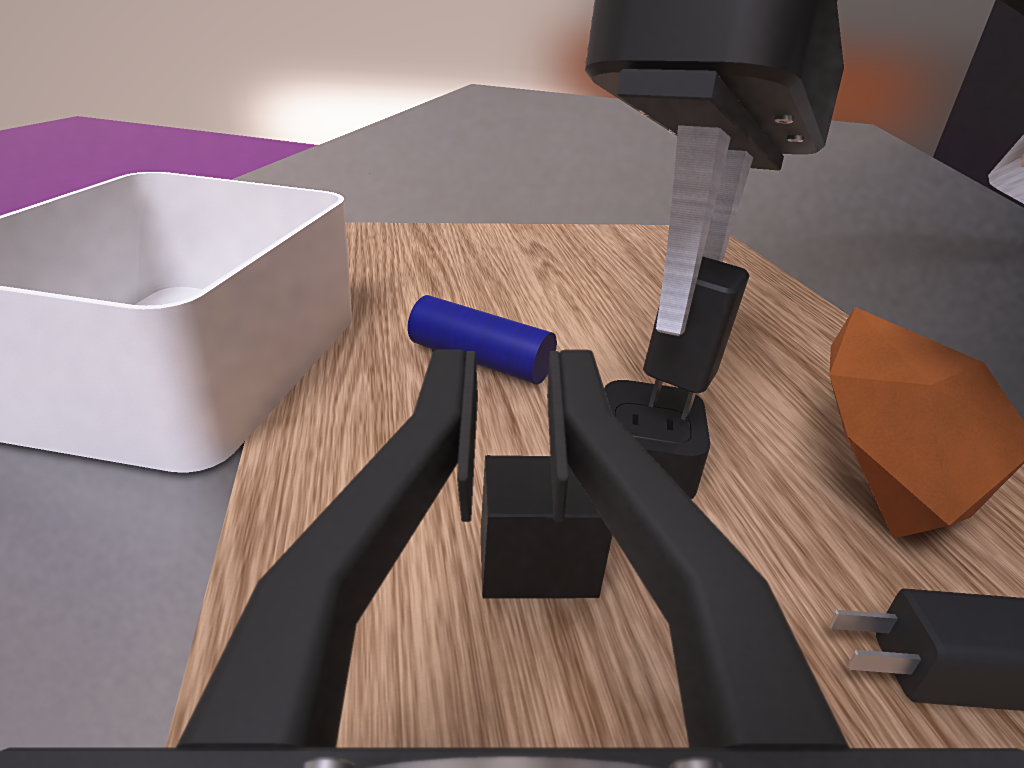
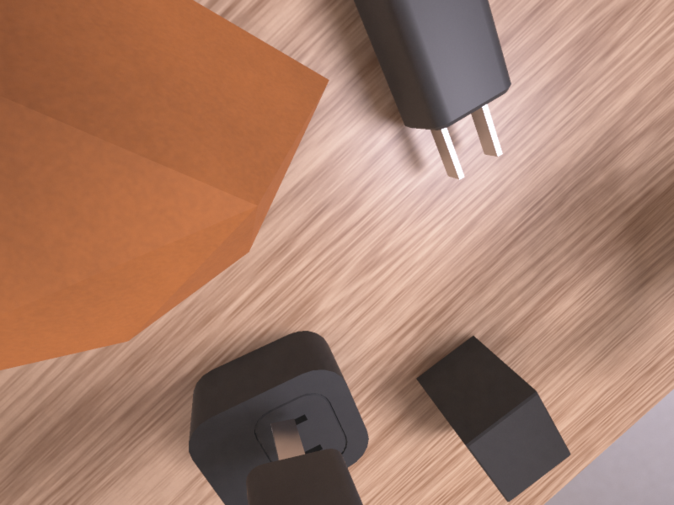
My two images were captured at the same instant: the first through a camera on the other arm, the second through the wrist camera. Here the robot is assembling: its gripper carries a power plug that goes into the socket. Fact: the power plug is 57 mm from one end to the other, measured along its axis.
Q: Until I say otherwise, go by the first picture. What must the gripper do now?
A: Swing the power plug's rear end 2° to the left and 2° away from the viewer, pivoting on its tip. Twist it 20° anticlockwise, as seen from its rear end. Move the power plug 4.7 mm to the left and 5.2 mm toward the viewer. Then push it straight in.
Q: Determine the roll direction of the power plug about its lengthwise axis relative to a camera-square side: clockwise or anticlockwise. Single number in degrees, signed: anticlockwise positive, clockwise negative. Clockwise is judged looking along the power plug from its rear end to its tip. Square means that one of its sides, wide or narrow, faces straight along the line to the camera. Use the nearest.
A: -10
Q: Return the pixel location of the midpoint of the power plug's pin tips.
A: (668, 409)
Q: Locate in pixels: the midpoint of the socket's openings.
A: (652, 422)
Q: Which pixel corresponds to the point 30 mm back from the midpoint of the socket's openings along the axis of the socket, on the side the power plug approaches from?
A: (668, 351)
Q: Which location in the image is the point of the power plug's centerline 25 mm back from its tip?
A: (685, 353)
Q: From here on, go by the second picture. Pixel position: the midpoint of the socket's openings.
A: (302, 437)
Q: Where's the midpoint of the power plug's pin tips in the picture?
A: (283, 441)
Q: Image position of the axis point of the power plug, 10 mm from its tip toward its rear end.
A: (290, 469)
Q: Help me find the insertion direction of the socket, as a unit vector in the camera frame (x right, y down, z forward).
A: [-0.26, -0.33, 0.91]
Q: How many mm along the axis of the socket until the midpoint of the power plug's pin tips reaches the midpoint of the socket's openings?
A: 3.6 mm
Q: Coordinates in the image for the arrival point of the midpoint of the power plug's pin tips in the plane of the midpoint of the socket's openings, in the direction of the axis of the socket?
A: (281, 432)
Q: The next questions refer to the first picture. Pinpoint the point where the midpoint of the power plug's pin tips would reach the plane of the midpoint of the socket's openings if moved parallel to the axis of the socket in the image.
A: (667, 417)
